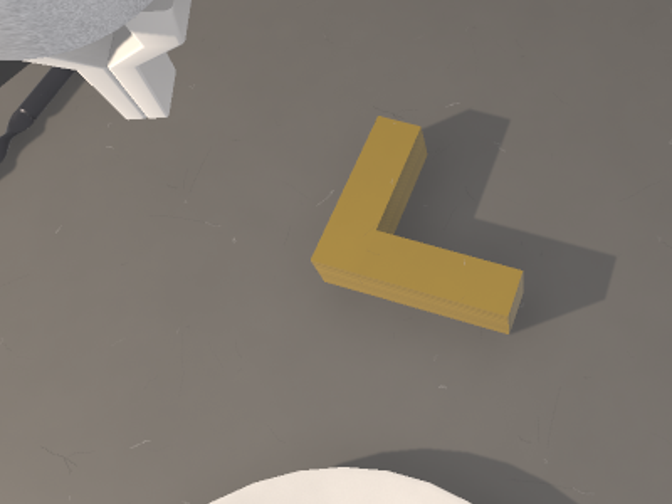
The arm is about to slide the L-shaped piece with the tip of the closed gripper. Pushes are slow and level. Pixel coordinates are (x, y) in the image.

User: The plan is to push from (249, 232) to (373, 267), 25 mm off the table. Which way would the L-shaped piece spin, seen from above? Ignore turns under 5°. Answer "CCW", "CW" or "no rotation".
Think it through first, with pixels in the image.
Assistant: In the image, it goes mostly right.
The center of mass is at (404, 239). Projected to the push's height, it's at (402, 231).
The push's line passes below the center of mass.
Pushing right, below the center of mass, turns it counterclockwise.
Answer: CCW
